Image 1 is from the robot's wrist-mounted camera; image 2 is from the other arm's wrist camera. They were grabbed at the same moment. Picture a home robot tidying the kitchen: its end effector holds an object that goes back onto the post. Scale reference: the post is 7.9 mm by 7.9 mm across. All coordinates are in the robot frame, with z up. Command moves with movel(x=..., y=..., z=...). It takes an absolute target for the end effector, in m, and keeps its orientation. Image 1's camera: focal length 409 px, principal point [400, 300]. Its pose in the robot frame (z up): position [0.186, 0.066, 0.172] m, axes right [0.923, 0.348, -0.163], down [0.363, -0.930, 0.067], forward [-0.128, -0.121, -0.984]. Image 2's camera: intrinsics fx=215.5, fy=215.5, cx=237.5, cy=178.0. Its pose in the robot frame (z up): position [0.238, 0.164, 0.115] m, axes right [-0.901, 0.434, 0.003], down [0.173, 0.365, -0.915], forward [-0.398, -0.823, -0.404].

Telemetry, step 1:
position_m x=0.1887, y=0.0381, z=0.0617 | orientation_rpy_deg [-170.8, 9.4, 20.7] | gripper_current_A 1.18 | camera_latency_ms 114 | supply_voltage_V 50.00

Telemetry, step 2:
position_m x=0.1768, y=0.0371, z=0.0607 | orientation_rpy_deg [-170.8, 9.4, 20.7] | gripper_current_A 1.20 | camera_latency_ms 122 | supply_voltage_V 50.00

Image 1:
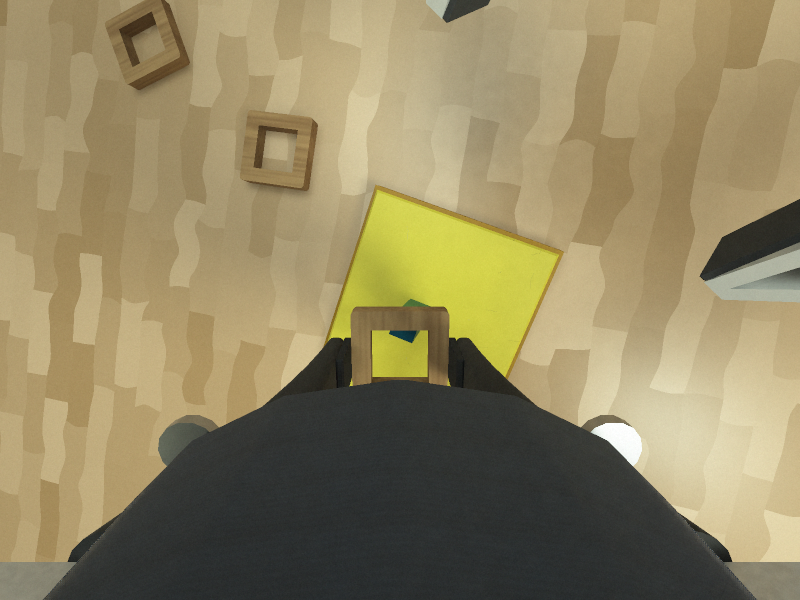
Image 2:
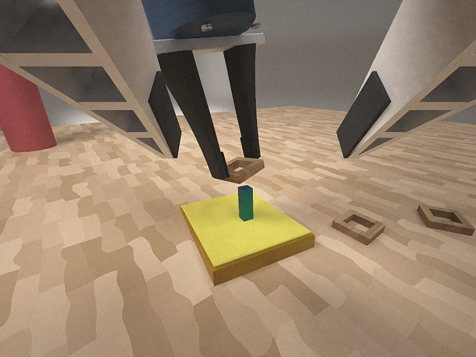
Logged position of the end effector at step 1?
x=0.1887, y=0.0381, z=0.0617
